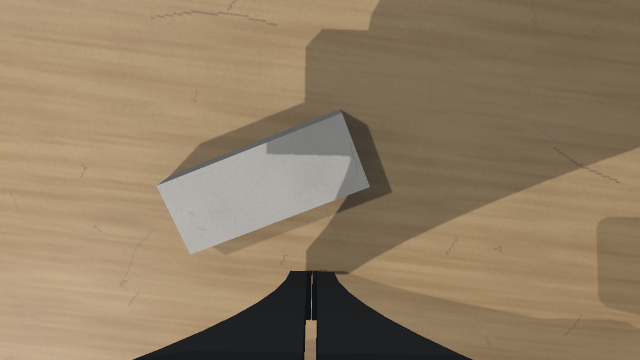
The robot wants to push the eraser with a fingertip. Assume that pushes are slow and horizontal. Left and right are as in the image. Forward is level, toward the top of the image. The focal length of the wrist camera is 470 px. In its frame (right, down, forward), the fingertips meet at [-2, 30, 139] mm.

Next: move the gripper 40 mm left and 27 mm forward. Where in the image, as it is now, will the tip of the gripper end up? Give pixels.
[167, 192]

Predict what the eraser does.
It slides, and turns clockwise by about 35° (seen from above).
